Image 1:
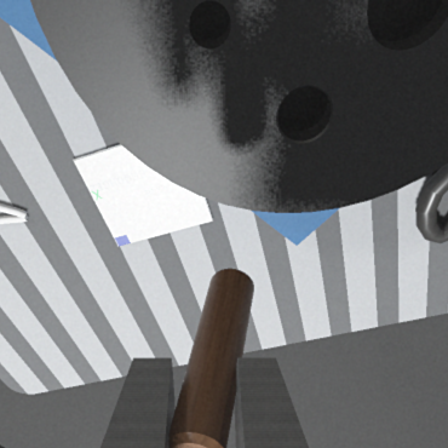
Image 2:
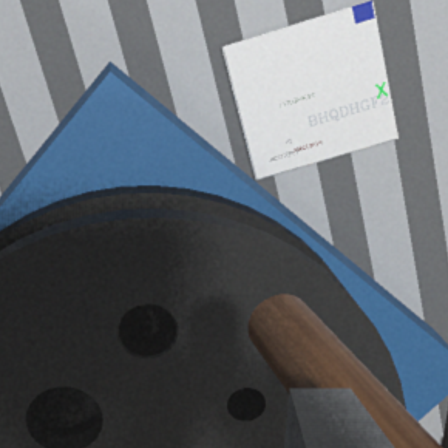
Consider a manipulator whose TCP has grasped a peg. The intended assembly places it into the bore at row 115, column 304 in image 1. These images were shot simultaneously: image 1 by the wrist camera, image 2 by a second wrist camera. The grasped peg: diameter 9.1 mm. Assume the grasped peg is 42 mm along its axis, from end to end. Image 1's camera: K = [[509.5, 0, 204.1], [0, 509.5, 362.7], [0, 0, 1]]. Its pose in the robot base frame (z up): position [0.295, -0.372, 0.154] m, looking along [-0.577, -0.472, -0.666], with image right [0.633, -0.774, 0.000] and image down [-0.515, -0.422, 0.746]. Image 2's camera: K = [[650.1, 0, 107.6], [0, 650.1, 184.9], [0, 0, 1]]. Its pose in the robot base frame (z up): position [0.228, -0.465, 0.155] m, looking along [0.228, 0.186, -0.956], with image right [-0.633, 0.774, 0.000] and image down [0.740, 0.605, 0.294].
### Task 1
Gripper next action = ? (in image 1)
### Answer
Tilt the peg's tail end 9° to the right and 4° further from the camera, pivoting on its tip. Shift the peg 20.1 mm to the right and 15.9 mm nearer to the camera. Then slide it straight in.
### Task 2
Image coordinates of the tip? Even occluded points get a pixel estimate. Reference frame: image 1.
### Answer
(232, 283)
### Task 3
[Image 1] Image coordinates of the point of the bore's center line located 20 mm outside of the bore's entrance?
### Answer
(318, 160)
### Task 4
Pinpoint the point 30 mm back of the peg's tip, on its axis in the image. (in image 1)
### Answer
(207, 396)
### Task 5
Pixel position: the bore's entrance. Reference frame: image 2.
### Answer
(147, 331)
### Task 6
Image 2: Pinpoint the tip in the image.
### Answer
(275, 319)
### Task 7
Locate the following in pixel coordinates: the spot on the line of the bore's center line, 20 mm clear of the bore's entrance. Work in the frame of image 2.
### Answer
(154, 392)
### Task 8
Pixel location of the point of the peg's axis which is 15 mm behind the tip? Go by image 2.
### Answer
(327, 382)
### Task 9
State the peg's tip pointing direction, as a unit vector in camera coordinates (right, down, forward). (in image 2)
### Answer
[-0.17, -0.31, 0.93]
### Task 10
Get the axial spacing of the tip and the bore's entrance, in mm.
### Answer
31.9 mm
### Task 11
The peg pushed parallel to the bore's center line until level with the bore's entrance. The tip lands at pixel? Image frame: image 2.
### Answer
(233, 236)
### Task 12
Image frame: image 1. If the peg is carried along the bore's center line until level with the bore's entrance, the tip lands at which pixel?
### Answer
(227, 200)
